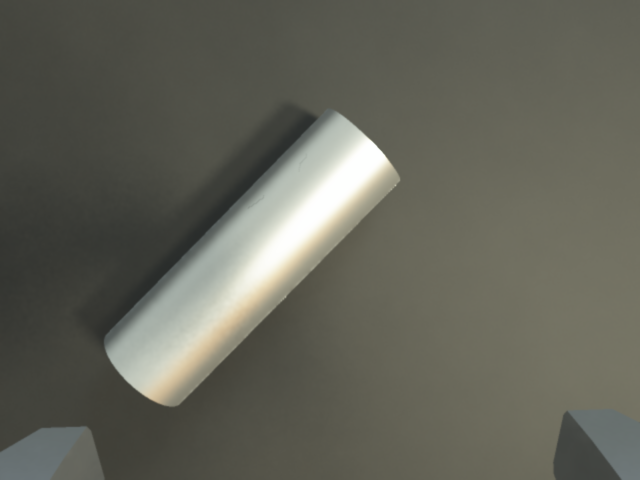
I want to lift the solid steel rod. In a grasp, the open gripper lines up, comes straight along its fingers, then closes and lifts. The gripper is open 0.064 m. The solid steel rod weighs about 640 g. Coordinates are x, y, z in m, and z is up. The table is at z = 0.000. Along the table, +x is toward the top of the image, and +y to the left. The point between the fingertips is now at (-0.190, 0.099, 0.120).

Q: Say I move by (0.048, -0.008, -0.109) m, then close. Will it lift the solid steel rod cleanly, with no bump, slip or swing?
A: No.

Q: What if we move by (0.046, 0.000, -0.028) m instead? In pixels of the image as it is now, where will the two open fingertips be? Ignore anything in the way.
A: (154, 147) and (497, 135)
